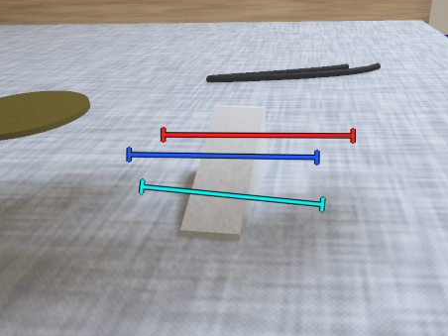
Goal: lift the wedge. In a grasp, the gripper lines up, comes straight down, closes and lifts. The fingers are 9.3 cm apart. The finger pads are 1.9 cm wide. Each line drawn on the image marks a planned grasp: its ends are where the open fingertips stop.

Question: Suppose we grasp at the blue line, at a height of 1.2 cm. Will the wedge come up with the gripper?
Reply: Yes.
